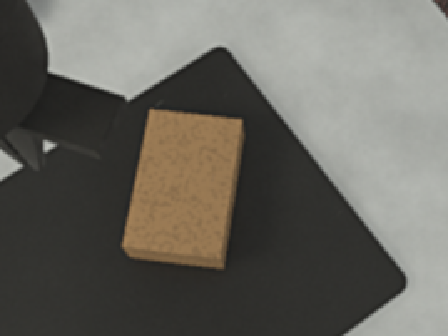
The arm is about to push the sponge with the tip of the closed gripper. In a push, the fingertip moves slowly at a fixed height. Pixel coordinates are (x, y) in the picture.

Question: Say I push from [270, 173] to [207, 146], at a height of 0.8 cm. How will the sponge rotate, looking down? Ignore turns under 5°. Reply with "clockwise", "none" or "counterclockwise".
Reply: counterclockwise
